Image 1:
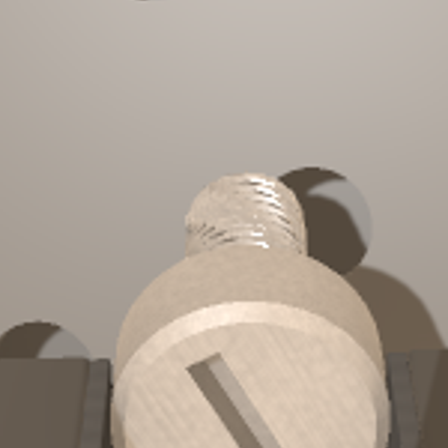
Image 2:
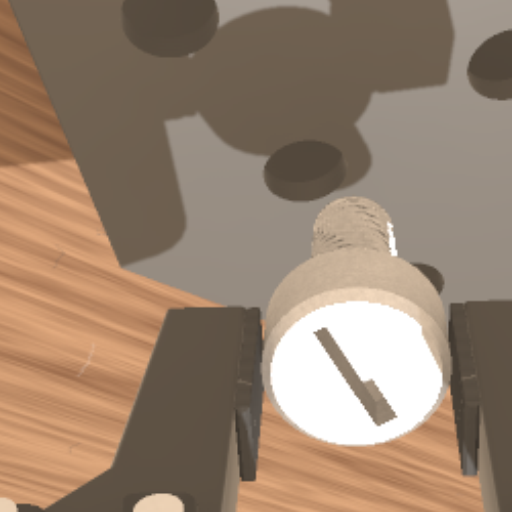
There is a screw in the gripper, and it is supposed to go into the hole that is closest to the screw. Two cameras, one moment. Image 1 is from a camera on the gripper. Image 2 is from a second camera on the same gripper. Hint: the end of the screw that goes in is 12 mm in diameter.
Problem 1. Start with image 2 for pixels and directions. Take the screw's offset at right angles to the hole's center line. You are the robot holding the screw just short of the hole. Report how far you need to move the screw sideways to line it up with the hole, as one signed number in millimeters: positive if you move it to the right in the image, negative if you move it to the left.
-5 mm
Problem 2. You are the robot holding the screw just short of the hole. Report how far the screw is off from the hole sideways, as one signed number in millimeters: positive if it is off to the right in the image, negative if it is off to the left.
+5 mm
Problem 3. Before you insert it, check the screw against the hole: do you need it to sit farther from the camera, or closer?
Closer
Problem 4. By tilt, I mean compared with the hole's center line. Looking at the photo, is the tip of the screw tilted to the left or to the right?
To the right.
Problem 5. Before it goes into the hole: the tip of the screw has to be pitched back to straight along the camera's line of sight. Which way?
Toward the lens
